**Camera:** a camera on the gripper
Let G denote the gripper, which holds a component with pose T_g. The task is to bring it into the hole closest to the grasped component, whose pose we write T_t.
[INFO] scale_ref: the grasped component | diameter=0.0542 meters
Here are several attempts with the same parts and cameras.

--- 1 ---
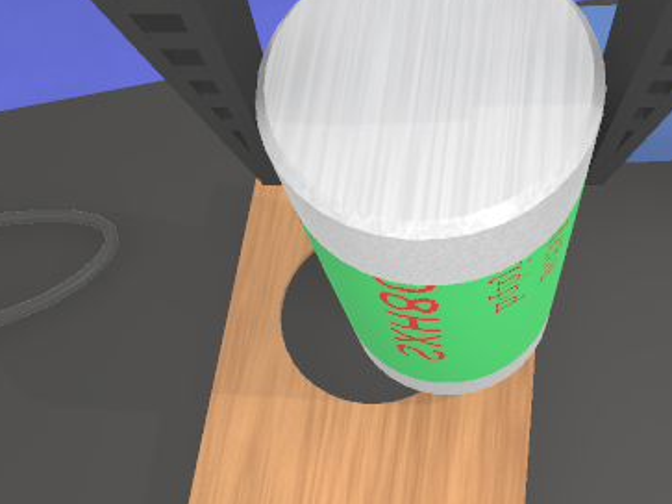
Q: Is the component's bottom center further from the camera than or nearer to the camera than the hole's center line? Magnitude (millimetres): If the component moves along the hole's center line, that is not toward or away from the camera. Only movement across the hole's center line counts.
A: Nearer, 3.6 mm
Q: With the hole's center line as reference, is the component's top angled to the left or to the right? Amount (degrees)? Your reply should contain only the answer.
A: Left, 3.5°
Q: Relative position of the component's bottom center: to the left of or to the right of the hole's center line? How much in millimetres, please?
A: Right, 21.4 mm
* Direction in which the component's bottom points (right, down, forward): [0.06, 0.29, 0.95]

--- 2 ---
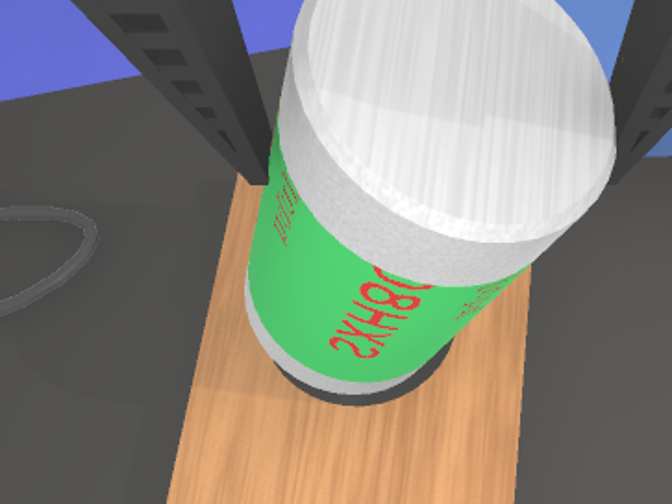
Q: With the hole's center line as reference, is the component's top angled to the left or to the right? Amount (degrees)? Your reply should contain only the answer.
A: Right, 18.2°
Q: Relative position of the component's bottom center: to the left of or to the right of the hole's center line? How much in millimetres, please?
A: Left, 2.6 mm
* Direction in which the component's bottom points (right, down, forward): [-0.32, 0.29, 0.90]

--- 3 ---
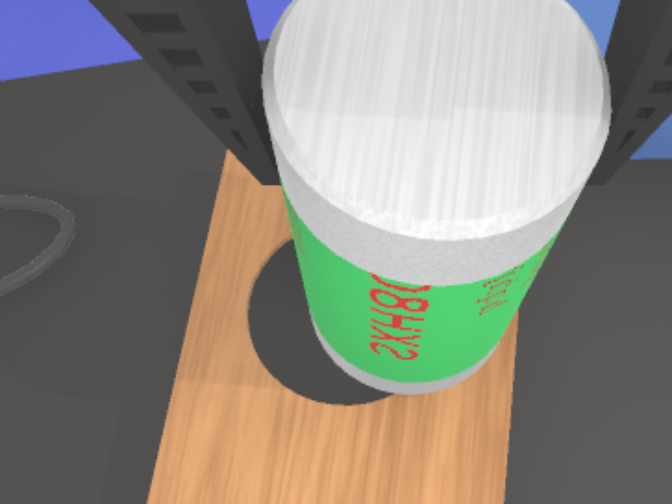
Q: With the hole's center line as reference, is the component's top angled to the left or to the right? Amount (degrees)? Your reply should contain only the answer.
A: Right, 2.6°
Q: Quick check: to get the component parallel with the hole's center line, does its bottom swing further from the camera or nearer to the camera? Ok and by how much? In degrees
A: Nearer, 0.3°
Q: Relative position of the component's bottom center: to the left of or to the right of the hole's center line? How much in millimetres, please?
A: Right, 17.0 mm
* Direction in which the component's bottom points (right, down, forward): [-0.09, 0.29, 0.95]

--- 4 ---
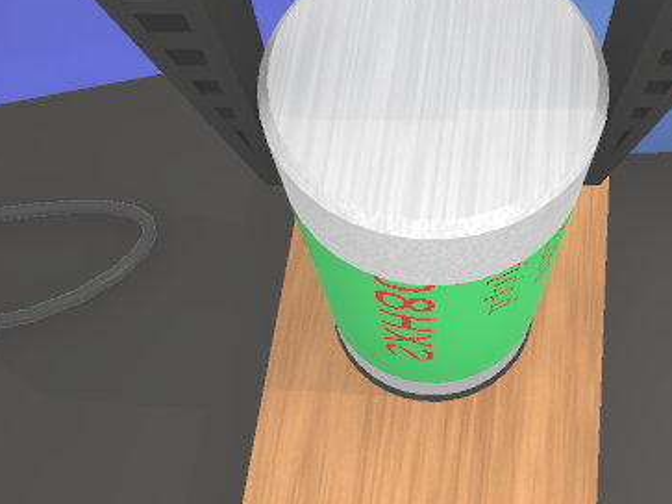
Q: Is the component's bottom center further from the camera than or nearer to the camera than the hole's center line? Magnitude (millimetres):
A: 0.0 mm
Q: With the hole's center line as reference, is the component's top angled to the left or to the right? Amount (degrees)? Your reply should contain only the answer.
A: 0.0°
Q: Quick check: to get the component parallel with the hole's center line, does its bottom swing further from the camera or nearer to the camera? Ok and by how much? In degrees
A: 0.0°
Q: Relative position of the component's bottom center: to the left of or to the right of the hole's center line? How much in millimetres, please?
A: 0.0 mm
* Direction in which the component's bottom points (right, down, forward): [0.00, 0.29, 0.96]
